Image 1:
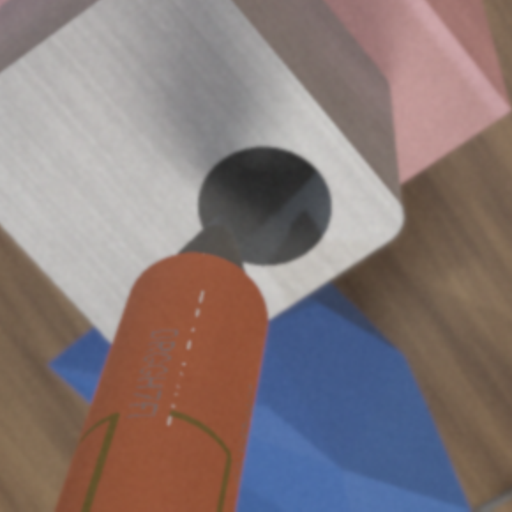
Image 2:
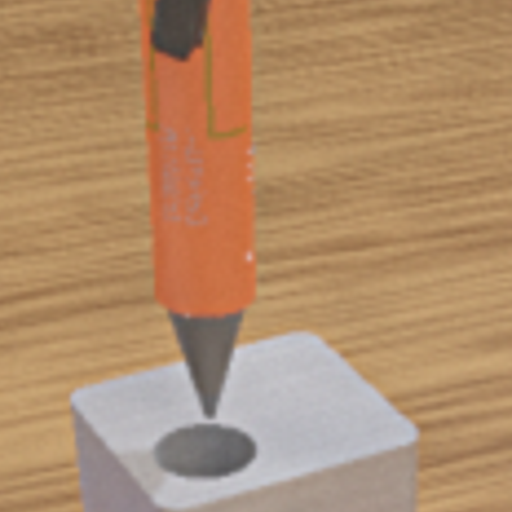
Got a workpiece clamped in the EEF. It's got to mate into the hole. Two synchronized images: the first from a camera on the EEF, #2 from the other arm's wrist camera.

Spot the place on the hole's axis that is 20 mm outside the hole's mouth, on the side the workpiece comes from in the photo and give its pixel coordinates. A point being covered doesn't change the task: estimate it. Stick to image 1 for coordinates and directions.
(258, 288)
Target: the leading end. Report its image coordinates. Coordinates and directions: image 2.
(209, 417)
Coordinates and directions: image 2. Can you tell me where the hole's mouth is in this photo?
(205, 451)
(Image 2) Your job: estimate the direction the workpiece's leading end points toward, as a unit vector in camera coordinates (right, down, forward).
[-0.04, 0.80, 0.59]
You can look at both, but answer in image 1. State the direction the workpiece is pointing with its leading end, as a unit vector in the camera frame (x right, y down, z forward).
[0.07, -0.33, 0.94]
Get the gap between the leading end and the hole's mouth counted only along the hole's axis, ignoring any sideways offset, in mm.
3 mm
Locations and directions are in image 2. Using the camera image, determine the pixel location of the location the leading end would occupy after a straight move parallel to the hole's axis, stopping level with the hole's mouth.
(211, 434)
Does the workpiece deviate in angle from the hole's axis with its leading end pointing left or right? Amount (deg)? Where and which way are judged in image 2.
Left, 1.5°
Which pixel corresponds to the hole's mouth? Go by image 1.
(264, 207)
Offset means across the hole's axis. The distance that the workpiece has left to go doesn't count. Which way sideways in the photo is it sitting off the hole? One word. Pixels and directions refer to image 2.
right
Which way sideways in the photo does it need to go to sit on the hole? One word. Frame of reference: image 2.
left
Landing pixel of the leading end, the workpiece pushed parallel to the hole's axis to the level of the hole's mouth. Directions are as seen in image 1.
(223, 207)
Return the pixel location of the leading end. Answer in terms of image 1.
(221, 220)
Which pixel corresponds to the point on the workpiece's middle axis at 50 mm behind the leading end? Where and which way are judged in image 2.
(199, 136)
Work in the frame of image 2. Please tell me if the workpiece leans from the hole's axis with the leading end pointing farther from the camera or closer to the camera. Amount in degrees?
Closer, 3.4°
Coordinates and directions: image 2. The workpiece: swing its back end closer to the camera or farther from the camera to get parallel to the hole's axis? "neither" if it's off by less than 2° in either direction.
Closer
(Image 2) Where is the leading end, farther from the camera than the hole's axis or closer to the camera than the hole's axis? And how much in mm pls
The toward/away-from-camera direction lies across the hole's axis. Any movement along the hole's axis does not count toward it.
Farther, 5 mm
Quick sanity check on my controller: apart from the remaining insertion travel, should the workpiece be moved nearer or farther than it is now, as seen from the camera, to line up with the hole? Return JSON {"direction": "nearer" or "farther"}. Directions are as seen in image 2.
{"direction": "nearer"}
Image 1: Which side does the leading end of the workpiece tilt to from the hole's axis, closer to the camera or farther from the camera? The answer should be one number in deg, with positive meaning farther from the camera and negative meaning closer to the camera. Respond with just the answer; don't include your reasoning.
0.2
